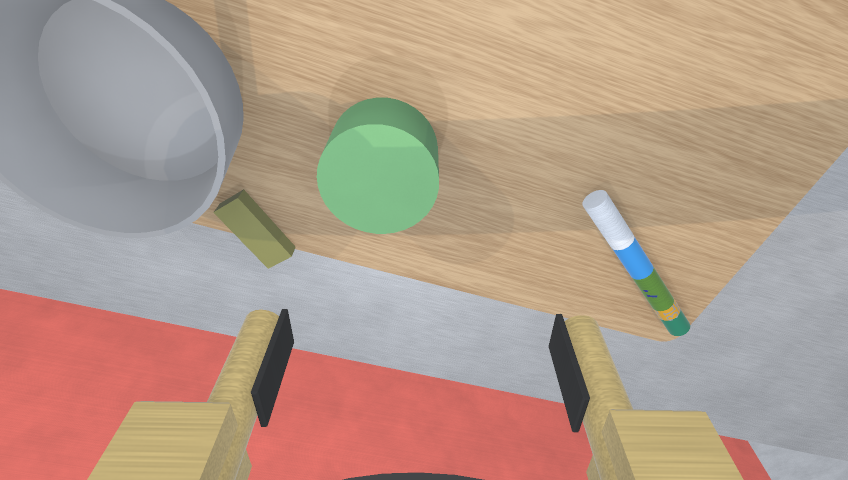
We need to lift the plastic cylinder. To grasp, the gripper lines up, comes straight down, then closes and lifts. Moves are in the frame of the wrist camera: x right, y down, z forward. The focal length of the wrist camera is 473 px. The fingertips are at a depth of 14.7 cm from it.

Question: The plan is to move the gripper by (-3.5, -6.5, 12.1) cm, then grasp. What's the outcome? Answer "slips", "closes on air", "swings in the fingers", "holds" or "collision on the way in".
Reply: collision on the way in

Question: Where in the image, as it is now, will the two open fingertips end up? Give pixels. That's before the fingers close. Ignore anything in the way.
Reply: (289, 171) and (431, 174)

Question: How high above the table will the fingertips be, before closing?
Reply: 2.5 cm

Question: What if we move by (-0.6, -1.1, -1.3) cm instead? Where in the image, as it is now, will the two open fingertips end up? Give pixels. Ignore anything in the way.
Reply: (255, 294) and (541, 299)

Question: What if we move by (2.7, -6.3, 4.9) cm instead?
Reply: (390, 152) and (585, 156)

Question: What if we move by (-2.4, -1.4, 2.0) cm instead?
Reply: (238, 276) and (467, 280)

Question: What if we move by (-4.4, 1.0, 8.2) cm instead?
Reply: (249, 316) and (416, 319)

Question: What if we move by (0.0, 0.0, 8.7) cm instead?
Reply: (340, 293) and (504, 296)

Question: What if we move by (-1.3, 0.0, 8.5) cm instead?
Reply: (313, 294) and (478, 297)

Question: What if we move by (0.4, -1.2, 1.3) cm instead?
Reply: (313, 281) and (552, 285)

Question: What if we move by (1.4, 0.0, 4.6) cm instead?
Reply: (357, 304) and (555, 308)
